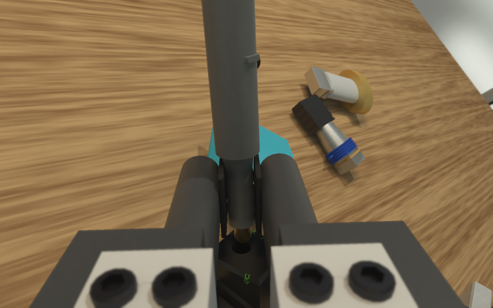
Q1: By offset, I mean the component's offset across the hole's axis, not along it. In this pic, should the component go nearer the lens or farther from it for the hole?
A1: Nearer
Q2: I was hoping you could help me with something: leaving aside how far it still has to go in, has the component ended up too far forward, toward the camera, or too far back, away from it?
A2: back
